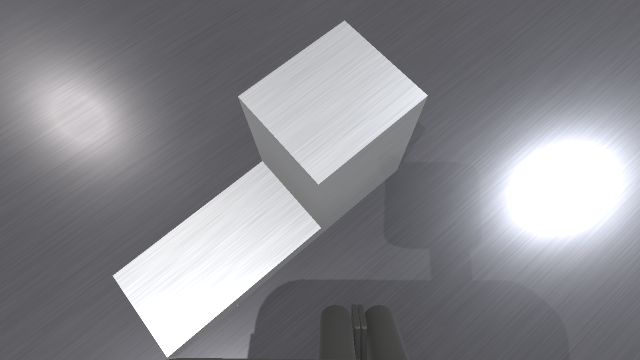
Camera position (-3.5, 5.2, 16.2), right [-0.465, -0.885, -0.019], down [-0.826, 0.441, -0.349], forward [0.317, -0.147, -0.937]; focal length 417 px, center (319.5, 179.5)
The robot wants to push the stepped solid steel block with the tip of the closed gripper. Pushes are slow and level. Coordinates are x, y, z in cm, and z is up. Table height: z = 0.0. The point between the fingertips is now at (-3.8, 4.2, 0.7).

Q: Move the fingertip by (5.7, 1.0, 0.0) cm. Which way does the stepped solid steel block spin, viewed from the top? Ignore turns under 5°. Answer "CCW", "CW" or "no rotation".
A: CW

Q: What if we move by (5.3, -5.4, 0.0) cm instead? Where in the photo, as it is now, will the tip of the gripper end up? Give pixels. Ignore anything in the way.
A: (407, 142)
